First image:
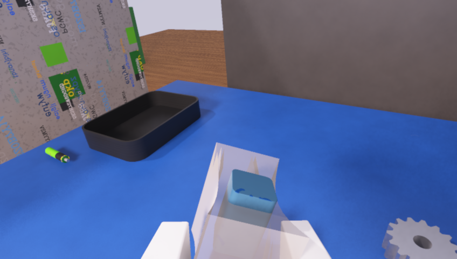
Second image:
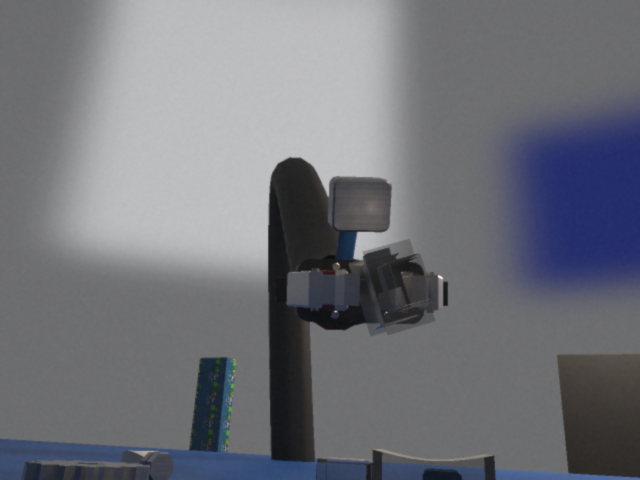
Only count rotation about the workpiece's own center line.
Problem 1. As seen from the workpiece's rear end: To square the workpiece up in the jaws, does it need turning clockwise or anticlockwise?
anticlockwise

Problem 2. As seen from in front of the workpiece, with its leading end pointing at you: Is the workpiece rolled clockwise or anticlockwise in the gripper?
anticlockwise
